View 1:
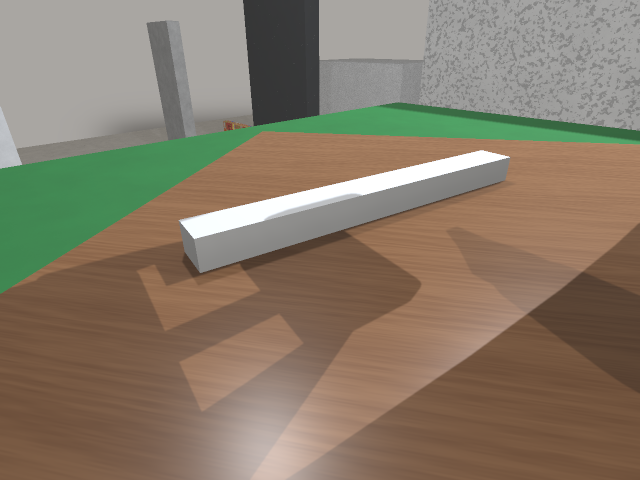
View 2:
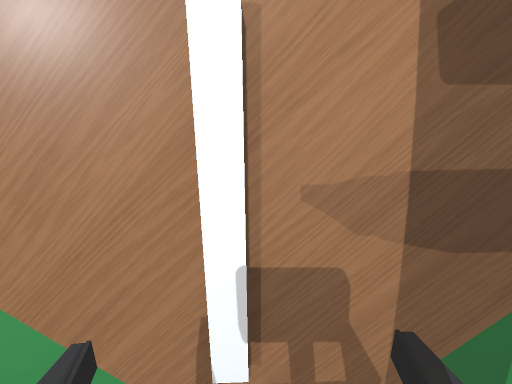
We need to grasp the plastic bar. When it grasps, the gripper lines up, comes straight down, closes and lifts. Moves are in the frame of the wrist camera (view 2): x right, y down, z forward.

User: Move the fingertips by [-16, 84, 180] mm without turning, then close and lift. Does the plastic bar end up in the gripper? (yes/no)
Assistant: yes
